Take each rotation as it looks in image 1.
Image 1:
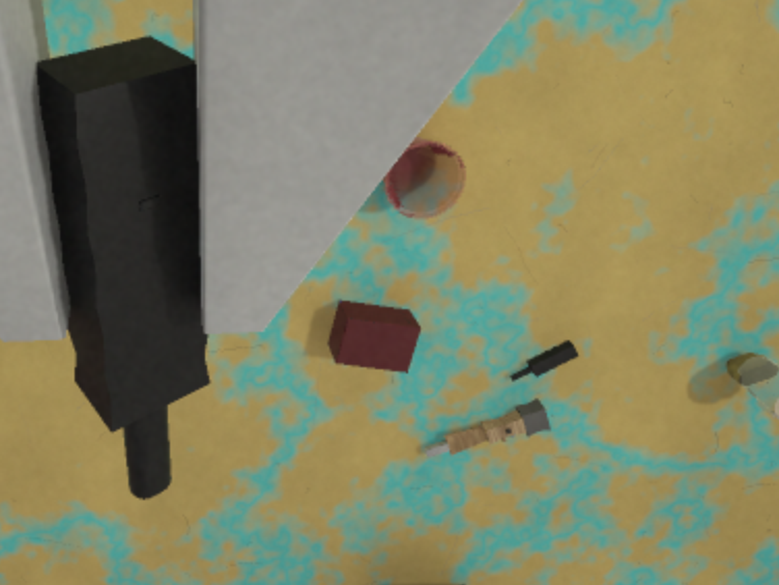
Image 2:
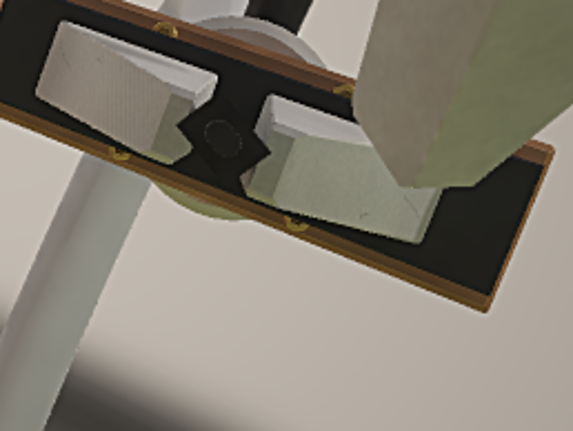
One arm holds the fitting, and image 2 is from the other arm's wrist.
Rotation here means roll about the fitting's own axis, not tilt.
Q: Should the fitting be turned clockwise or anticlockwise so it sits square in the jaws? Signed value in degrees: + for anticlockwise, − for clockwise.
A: -31

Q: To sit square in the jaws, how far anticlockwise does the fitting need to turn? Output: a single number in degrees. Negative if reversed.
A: -31
